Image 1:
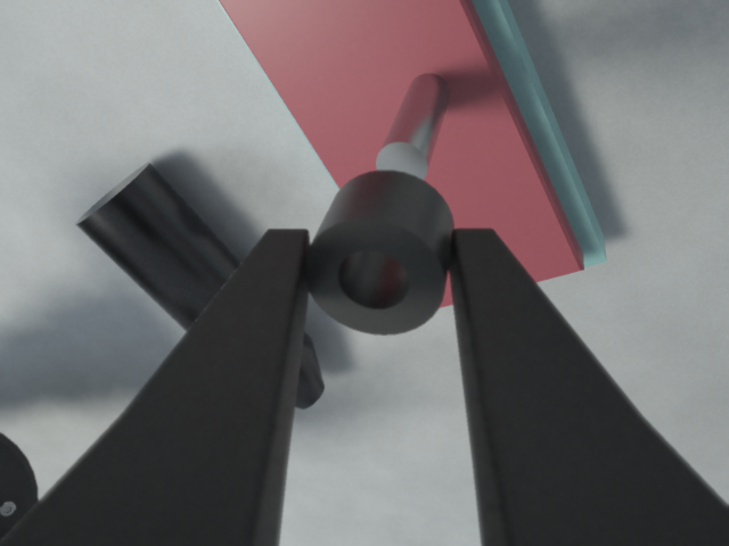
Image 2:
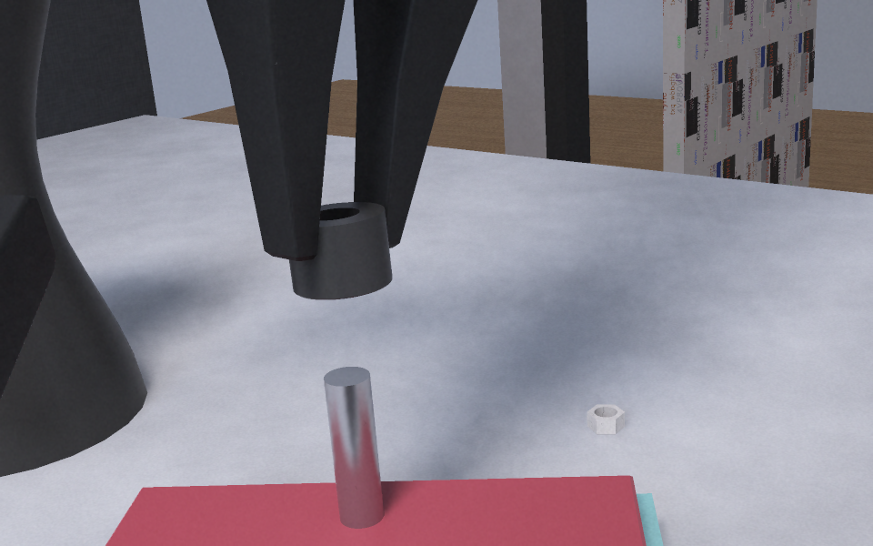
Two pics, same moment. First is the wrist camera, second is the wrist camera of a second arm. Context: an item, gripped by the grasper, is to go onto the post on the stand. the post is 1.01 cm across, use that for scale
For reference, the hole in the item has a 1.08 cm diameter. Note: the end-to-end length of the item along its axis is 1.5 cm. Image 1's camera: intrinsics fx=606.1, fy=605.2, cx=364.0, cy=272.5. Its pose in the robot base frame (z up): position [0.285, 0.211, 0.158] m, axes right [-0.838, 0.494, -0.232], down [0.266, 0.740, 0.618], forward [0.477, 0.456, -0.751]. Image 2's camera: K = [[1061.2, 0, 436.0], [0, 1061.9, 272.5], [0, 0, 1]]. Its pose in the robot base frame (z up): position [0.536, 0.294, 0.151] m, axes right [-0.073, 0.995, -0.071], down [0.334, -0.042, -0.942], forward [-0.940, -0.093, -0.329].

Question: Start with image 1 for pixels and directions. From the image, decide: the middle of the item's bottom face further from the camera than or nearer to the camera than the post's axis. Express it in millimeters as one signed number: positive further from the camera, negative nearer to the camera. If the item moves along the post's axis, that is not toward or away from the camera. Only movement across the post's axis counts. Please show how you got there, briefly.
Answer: Image 1: leading end at (391, 226), post at (401, 166)
Image 2: leading end at (343, 284), post at (346, 376)
Let g be the gap along the axis, d the offset away from image 1's camera, and s the offset to the right in image 1
s ≈ 2.0 mm
In image 1 it looks 9.9 mm out along the axis: 0.51 g + 0.86 d - 0.01 s = 9.9
In image 2 it looks 19.3 mm out along the axis: 0.91 g - 0.35 d + 0.22 s = 19.3
Solving: g = 20.5 mm, d = -0.6 mm
Answer: -0.6

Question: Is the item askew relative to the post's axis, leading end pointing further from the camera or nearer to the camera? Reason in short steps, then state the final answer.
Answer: Leading end at (391, 226)
10 mm back along its center line: (379, 260)
If it were straight, that would be at (378, 262)
The difference has a component of 2.8 px nearer to the camera
At about 4.98 px/mm, that's 2.8 / 4.98 = 0.6 mm
Its tail end leans asin(0.6 / 10) = 3° that way, so its leading end points further from the camera
Answer: Further

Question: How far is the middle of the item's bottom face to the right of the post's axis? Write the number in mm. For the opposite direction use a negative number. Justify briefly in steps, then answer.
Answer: Leading end at (391, 226), post at (401, 166)
Gap along the axis ≈ 20.5 mm
Pushed straight on, it lands at (412, 166)
Its miss has a component of 10.3 px to the right
Scale that way ≈ 5.2 px/mm
Offset = 10.3 / 5.2 = 2.0 mm
Answer: 2.0
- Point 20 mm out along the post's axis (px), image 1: (379, 223)
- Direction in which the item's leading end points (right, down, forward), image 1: [0.21, -0.58, 0.79]
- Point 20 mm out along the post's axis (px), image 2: (337, 289)
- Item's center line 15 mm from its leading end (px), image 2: (334, 215)
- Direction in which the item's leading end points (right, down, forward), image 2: [0.10, 0.95, 0.28]
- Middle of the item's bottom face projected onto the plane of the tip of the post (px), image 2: (352, 372)

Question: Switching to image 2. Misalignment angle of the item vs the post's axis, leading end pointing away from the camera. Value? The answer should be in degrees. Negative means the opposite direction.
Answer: -3
